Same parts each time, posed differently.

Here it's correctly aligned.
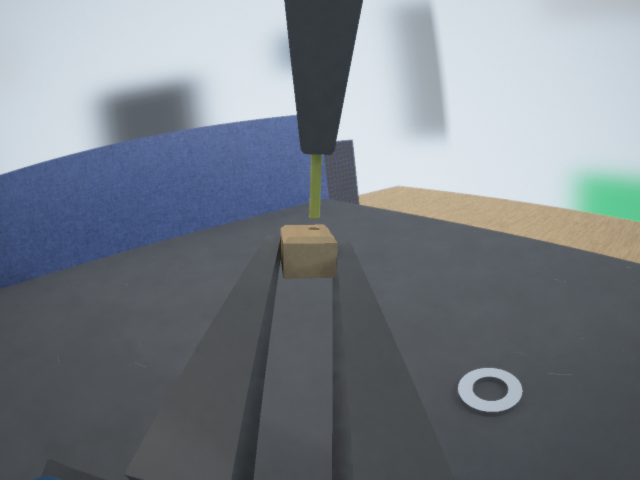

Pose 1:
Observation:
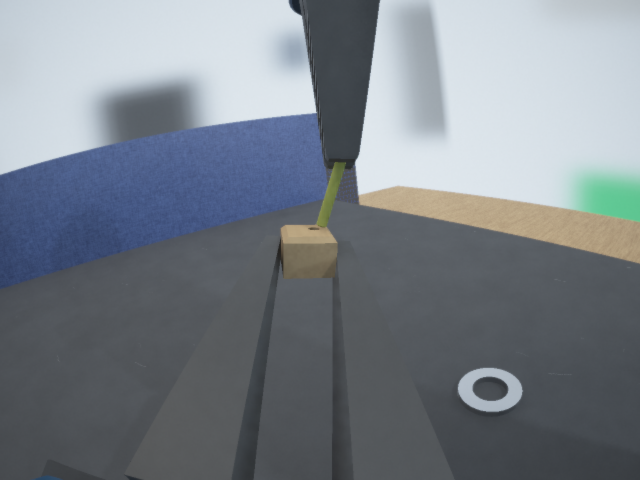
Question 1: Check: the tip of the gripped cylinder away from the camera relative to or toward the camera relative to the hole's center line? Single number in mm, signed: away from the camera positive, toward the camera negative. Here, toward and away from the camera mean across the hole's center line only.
0.0

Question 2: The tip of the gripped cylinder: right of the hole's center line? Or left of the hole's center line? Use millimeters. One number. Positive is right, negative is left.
2.8

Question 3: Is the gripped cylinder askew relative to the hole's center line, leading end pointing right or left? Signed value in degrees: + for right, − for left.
-14
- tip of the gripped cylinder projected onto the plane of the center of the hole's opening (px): (321, 228)
